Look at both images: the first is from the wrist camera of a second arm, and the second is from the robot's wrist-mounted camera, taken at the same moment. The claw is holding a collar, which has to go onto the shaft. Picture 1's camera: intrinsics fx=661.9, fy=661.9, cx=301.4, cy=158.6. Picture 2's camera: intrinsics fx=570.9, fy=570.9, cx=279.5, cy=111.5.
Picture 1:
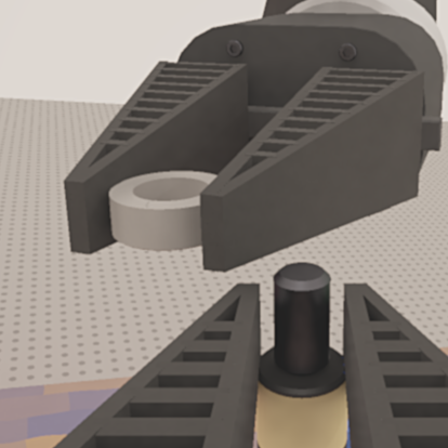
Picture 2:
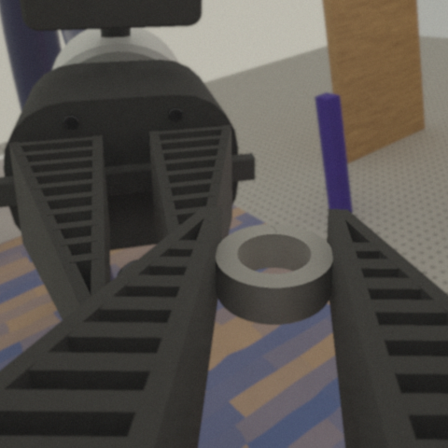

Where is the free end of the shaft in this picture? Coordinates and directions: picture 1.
(301, 271)
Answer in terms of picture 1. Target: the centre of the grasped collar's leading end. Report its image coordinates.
(173, 227)
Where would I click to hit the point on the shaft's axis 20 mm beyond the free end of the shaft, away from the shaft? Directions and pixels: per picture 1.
(301, 157)
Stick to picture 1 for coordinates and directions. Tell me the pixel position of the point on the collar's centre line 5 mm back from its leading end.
(172, 203)
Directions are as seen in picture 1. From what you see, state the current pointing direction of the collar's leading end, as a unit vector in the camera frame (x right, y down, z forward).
[0.00, 0.96, 0.27]
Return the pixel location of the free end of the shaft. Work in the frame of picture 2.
(140, 268)
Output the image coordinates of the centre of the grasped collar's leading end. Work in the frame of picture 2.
(273, 288)
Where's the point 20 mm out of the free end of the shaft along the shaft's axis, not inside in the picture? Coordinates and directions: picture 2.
(134, 181)
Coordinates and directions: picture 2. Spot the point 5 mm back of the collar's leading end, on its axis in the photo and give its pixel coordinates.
(274, 266)
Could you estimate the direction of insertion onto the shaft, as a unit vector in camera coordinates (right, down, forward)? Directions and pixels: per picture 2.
[-0.01, 0.95, 0.30]
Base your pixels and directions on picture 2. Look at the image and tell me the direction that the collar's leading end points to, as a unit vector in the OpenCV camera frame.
[-0.01, 0.95, 0.30]
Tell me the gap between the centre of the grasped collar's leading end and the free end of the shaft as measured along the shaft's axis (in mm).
1 mm
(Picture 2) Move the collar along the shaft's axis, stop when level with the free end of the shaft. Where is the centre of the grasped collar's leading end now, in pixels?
(273, 294)
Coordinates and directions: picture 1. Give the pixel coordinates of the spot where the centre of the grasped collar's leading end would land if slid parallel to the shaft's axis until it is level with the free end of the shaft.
(173, 234)
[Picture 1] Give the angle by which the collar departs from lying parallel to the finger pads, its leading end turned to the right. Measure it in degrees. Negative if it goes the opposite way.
0
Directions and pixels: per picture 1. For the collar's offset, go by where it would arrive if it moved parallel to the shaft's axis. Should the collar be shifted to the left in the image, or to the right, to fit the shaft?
It should be shifted to the right.
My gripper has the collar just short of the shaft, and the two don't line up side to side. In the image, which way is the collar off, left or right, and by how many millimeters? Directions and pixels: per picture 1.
Left, 23 mm
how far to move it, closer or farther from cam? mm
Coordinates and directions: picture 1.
closer, 19 mm
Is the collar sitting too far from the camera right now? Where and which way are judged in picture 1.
Yes
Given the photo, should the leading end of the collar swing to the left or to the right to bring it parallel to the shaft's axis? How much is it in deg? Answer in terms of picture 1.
0 degrees
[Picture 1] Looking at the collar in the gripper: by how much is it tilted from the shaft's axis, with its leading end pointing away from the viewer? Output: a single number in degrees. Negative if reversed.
0
